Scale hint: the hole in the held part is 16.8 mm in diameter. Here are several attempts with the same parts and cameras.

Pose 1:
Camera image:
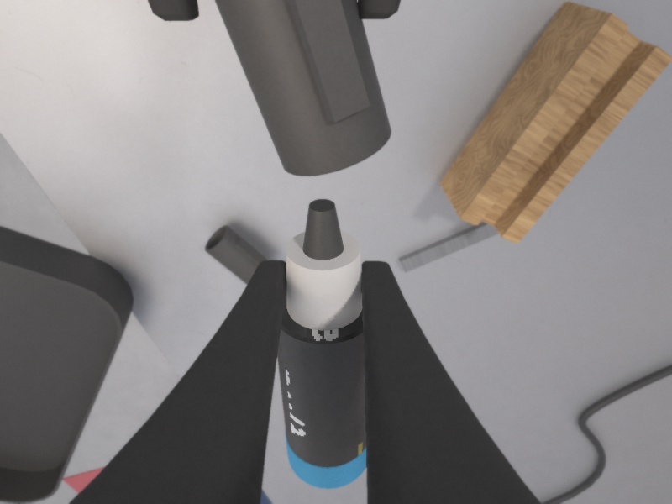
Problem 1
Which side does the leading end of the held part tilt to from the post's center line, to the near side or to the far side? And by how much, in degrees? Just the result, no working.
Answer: 1° to the near side

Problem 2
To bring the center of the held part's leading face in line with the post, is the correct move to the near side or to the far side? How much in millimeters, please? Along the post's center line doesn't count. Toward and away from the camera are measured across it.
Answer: 1.3 mm to the near side

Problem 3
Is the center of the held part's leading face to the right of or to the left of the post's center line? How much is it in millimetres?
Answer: 2.8 mm right

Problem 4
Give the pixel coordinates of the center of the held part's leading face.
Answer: (336, 148)

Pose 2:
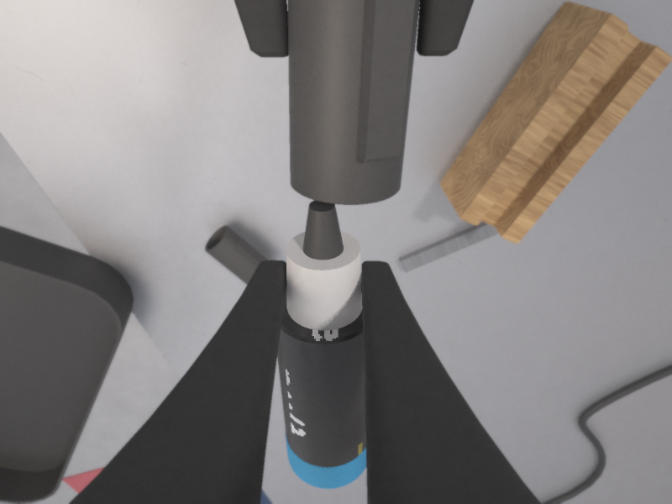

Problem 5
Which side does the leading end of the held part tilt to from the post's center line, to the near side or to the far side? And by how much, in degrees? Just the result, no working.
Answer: 6° to the near side

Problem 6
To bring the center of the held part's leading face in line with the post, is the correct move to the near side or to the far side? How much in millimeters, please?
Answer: 0.1 mm to the near side

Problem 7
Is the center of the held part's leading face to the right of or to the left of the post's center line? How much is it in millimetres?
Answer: 4.2 mm right

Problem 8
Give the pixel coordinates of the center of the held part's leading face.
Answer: (345, 183)

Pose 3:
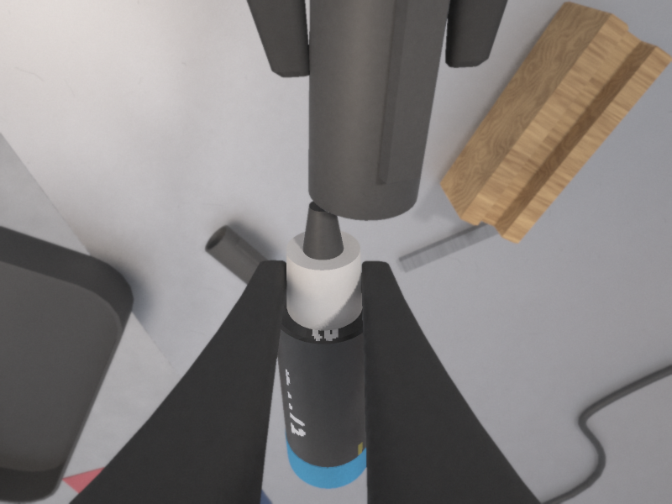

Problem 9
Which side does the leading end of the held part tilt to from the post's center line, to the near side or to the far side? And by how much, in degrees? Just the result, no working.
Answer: 2° to the far side

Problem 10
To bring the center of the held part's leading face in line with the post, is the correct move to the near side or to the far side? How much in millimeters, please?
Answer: 0.2 mm to the near side

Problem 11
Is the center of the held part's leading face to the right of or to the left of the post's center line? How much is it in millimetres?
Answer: 7.3 mm right

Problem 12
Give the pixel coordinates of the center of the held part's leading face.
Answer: (362, 191)

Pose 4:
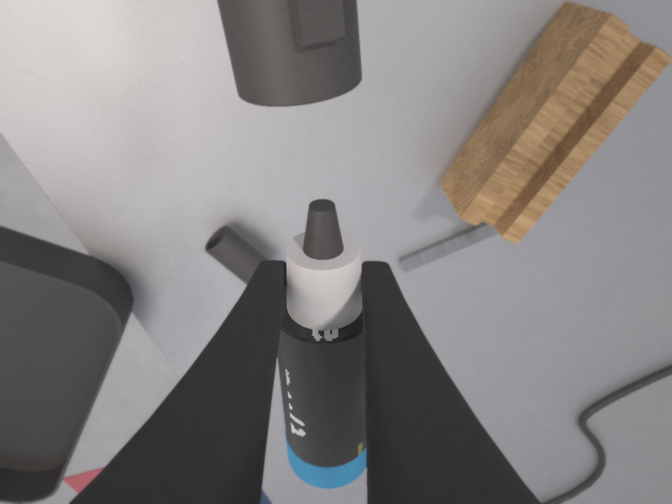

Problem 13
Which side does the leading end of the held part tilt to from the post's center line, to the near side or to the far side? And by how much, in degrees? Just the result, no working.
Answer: 1° to the far side

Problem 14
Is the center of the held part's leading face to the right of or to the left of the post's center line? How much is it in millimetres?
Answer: 2.9 mm left

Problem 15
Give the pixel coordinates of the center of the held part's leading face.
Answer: (300, 85)
